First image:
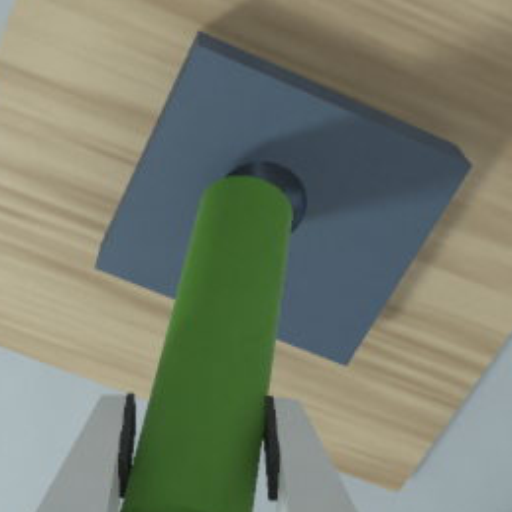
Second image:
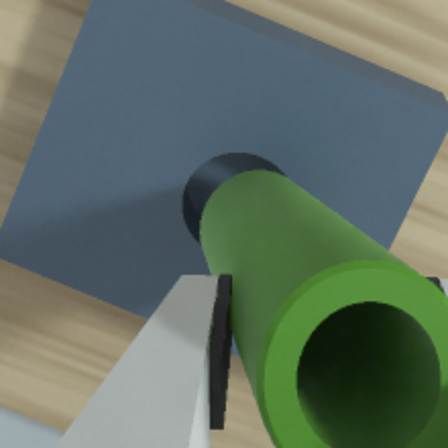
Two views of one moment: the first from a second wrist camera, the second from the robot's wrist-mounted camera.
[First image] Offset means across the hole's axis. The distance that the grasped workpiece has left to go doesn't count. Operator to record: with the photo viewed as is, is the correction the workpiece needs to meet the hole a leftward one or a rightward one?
Rightward
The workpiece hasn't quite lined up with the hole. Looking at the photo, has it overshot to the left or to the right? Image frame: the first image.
It has overshot to the left.
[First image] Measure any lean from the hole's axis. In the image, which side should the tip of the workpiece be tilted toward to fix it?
Left
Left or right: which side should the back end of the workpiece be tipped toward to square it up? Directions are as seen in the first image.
Right
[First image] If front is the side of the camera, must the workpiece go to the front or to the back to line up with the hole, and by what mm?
To the back, 2 mm.
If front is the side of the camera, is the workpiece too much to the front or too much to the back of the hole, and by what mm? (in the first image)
Too much to the front, 2 mm.
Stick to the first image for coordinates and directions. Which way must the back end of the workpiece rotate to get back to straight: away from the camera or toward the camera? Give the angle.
Toward the camera, 16°
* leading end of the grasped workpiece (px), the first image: [246, 210]
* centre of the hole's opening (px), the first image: [260, 203]
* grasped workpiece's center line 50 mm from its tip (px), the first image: [214, 372]
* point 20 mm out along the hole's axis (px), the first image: [265, 239]
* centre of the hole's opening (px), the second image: [239, 206]
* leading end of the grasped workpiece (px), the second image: [258, 229]
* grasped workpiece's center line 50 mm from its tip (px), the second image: [303, 291]
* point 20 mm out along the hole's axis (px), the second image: [233, 255]
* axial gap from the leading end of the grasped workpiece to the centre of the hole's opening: 7 mm
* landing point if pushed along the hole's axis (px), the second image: [259, 212]
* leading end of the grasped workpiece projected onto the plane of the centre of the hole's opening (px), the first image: [244, 198]
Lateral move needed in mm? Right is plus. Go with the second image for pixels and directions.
-4 mm
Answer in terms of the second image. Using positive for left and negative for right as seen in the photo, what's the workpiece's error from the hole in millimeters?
-4 mm
